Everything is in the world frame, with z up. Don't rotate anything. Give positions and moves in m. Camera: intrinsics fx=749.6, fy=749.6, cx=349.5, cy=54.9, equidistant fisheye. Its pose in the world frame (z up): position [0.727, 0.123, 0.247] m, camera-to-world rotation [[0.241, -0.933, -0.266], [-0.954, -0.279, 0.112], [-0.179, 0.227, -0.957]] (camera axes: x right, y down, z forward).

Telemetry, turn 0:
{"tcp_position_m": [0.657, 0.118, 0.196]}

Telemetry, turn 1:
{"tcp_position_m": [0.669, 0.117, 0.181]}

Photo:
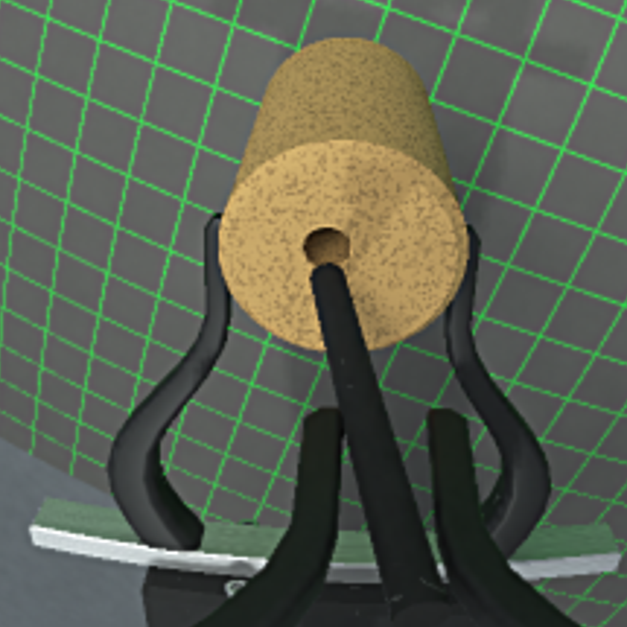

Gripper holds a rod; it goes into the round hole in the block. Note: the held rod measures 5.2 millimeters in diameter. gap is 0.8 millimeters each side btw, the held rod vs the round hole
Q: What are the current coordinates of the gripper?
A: [0.669, 0.117, 0.181]
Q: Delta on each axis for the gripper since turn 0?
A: [0.012, -0.001, -0.015]
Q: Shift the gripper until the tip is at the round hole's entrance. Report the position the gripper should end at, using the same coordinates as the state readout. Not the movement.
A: [0.673, 0.118, 0.181]
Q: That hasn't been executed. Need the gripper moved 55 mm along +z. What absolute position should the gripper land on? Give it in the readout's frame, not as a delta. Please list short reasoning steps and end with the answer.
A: Now at [0.669, 0.117, 0.181]
Move by [0.000, 0.000, 0.055]
x: 0.669 + 0.000 = 0.669
y: 0.117 + 0.000 = 0.117
z: 0.181 + 0.055 = 0.236
Final answer: [0.669, 0.117, 0.236]
